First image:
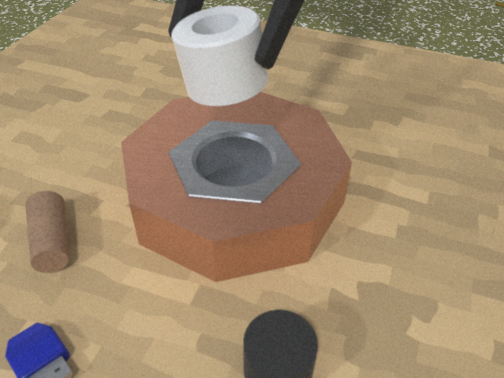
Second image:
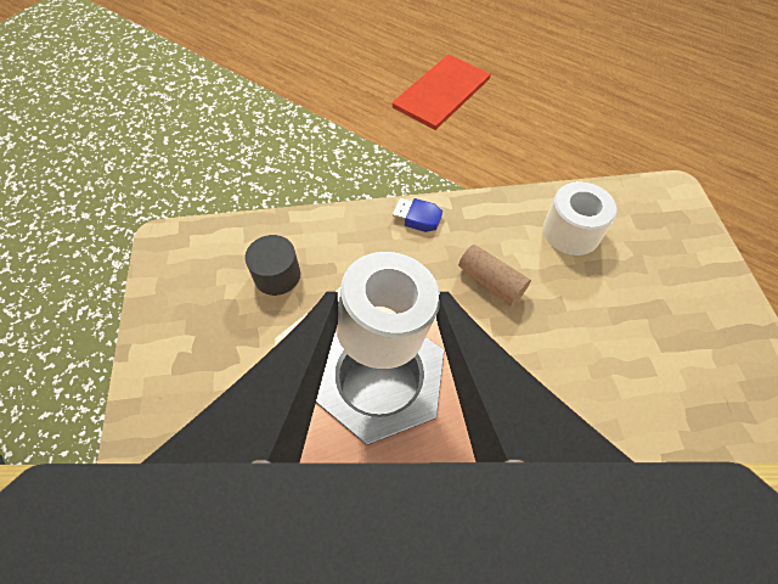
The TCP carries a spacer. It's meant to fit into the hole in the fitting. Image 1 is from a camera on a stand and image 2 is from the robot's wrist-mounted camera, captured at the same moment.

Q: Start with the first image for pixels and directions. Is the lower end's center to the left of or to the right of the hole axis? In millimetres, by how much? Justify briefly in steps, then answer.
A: Lower end at [227, 82], hole at [234, 157]
Gap along the axis ≈ 44.1 mm
Pushed straight in, it lands at [230, 159]
Its miss has a component of 4.0 px left
Scale that way ≈ 2.0 px/mm
Offset = 4.0 / 2.0 = 2.0 mm
Answer: 2.0 mm left
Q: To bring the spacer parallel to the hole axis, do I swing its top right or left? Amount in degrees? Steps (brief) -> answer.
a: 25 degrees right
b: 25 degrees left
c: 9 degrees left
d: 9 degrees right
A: Lower end at [227, 82]
20 mm back along its center line: [218, 40]
If it were straight, that would be at [226, 40]
The difference has a component of 7.8 px left
At about 2.44 px/mm, that's 7.8 / 2.44 = 3.2 mm
Its top leans asin(3.2 / 20) = 9° that way, so its lower end points right
Answer: d
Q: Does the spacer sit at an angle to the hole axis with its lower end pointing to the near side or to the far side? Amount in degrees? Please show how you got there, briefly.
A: If it were straight, the spacer would be seen about 58° from end-on
It's seen about 61° from end-on
Its top leans 61 - 58 = 3° to the far side, so its lower end points to the near side
Answer: 3 degrees to the near side
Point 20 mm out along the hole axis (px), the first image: [233, 125]
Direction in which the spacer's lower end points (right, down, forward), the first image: [0.16, 0.73, 0.66]
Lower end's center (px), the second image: [380, 327]
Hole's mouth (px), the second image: [379, 372]
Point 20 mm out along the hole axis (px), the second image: [378, 356]
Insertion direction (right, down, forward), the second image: [0.00, 0.51, 0.86]
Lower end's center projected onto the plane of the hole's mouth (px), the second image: [381, 368]
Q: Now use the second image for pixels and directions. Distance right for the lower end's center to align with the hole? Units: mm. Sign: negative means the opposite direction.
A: -1.1
